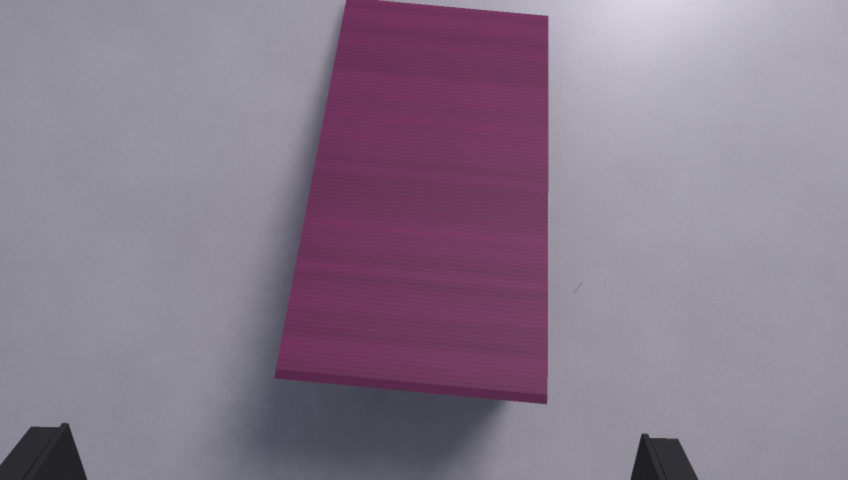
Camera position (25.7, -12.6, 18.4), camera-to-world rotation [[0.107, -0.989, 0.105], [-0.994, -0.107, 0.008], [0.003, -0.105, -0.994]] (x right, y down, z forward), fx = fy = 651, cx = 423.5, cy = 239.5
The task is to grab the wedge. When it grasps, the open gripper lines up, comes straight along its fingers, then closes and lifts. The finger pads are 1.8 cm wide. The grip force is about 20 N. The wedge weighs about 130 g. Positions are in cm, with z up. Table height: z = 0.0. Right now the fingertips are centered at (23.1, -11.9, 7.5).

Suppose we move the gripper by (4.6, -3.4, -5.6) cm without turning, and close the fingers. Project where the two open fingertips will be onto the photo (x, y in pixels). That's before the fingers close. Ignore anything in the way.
(358, 238) and (708, 244)

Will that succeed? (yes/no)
no

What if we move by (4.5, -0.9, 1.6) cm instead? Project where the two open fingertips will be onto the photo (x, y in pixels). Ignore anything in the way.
(139, 174) and (753, 186)

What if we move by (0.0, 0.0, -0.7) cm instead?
(104, 452) and (617, 461)
